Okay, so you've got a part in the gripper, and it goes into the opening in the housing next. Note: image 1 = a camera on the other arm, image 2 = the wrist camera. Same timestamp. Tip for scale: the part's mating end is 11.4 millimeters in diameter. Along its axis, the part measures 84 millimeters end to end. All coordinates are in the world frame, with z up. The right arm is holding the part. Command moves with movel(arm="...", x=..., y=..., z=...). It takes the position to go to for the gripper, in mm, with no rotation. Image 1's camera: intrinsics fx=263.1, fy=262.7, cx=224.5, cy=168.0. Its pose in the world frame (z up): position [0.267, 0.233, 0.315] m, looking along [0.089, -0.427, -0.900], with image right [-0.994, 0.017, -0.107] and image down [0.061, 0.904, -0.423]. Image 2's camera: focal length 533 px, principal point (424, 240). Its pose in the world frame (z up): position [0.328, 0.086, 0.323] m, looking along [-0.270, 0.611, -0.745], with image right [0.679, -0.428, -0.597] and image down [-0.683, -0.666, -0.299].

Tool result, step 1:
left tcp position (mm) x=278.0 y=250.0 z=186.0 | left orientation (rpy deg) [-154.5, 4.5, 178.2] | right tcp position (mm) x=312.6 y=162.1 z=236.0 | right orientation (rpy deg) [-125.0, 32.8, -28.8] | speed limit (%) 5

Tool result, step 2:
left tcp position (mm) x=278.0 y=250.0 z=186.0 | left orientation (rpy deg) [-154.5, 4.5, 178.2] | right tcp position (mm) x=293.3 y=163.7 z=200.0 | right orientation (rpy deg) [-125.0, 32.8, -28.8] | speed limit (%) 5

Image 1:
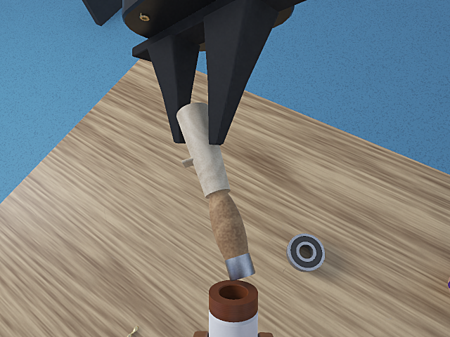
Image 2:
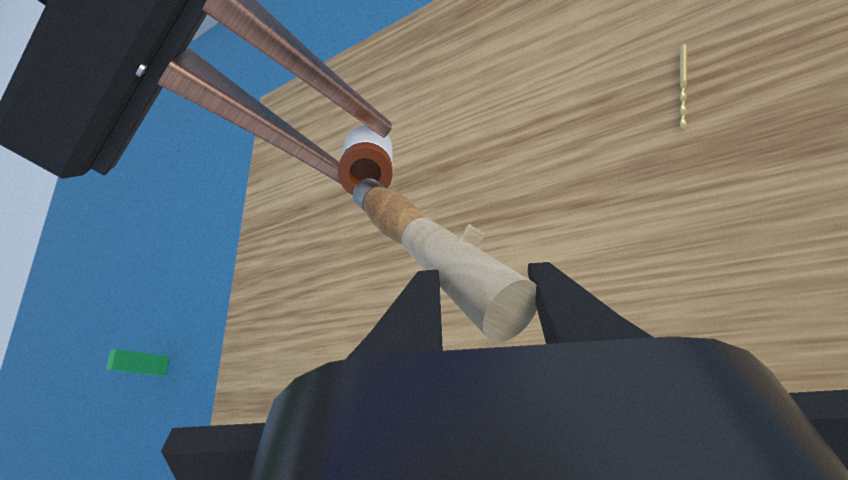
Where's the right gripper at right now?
x=293.3 y=163.7 z=200.0
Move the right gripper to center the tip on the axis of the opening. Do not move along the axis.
movel(arm="right", x=297.2, y=165.3, z=203.6)
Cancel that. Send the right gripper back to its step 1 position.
movel(arm="right", x=312.6, y=162.1, z=236.0)
